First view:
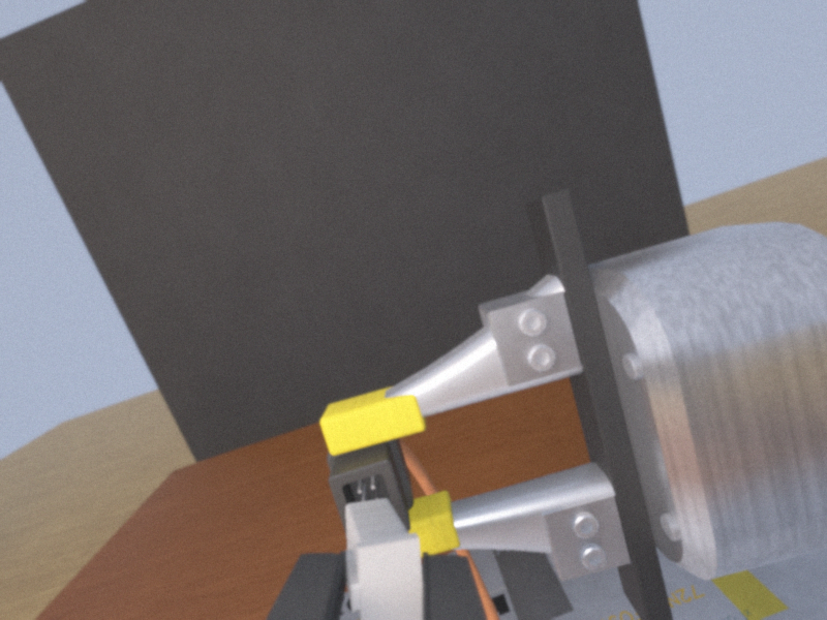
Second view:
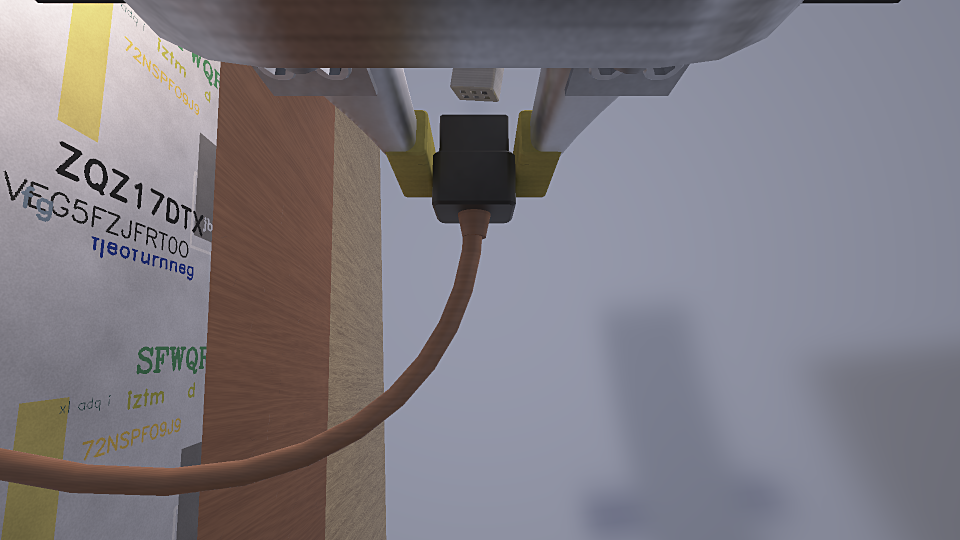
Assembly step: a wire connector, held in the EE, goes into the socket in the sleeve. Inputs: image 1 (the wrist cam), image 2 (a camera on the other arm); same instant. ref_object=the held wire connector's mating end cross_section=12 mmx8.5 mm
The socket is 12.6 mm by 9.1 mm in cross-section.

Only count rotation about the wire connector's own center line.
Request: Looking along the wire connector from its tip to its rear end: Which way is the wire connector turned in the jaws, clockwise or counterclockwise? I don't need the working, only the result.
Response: clockwise
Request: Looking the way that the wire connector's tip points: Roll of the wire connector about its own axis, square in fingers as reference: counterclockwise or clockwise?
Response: counterclockwise
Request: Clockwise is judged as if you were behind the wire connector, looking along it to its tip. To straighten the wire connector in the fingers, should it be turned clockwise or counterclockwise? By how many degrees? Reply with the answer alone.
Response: clockwise, 5 deg
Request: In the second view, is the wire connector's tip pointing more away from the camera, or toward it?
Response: toward
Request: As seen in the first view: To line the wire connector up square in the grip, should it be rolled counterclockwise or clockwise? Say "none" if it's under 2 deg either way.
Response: clockwise
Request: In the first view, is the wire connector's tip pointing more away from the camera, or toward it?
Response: away
